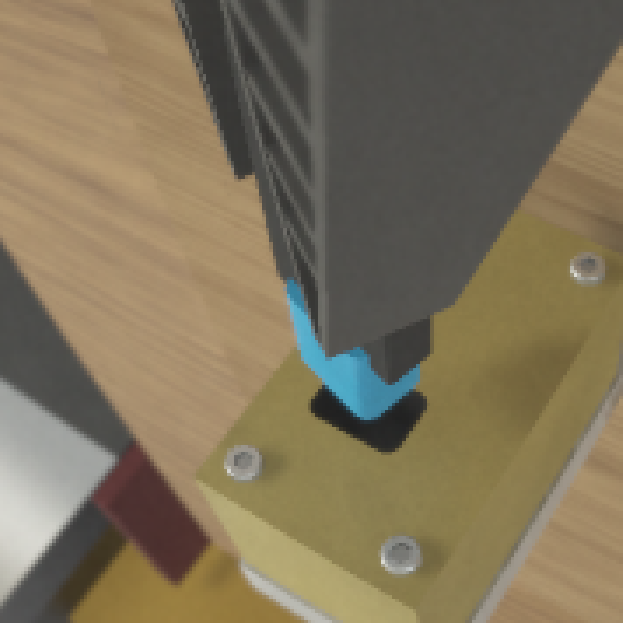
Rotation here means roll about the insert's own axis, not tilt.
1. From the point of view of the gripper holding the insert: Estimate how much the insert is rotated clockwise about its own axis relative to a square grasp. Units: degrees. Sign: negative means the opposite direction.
-16
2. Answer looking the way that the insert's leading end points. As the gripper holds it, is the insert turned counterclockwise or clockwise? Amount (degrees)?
16 deg counterclockwise
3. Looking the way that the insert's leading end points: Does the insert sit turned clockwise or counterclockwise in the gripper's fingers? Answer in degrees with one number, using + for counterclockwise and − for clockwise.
16
